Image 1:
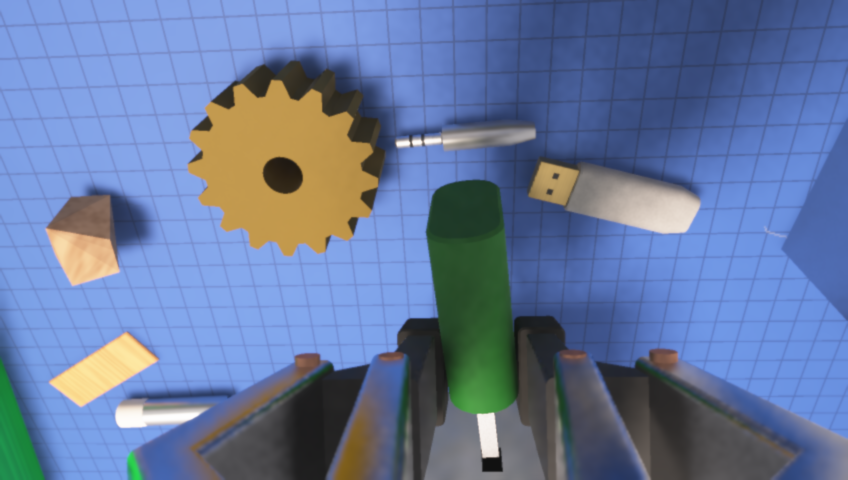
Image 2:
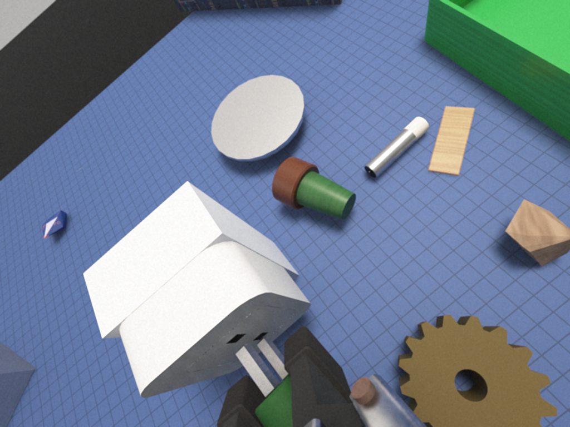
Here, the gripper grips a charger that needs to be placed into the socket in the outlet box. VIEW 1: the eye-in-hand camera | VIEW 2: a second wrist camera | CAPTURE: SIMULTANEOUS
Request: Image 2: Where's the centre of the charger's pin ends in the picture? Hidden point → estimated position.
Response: (253, 343)

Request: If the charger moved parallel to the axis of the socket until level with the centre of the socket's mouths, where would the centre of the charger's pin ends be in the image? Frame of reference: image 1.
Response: (489, 426)

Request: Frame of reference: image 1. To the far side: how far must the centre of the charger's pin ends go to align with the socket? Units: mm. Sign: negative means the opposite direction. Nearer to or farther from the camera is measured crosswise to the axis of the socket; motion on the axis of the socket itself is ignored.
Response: 0

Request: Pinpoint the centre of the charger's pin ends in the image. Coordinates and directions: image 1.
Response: (489, 419)

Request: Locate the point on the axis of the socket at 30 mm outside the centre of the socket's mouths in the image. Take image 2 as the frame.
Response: (293, 412)

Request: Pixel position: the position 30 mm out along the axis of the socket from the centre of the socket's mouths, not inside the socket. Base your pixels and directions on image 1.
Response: (487, 341)

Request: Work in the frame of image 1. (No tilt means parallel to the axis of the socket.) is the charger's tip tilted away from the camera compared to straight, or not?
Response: no

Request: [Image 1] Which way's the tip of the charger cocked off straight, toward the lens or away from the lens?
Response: Toward

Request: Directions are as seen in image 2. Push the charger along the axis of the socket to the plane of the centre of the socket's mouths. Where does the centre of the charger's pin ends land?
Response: (249, 337)

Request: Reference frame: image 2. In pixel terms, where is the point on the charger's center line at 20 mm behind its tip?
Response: (286, 388)

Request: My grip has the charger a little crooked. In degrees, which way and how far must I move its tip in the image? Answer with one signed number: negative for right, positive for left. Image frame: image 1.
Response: 4°

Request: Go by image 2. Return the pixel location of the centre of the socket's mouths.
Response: (249, 337)

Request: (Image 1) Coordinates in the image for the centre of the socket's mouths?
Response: (489, 426)
